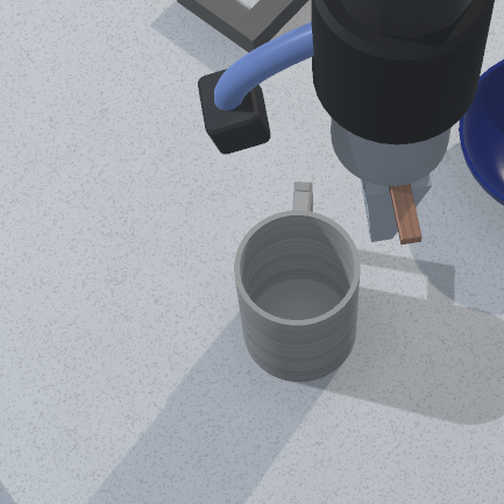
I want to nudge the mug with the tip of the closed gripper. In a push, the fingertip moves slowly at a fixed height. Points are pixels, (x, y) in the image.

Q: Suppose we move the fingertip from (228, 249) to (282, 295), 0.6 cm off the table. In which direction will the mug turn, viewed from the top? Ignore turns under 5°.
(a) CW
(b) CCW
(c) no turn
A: c
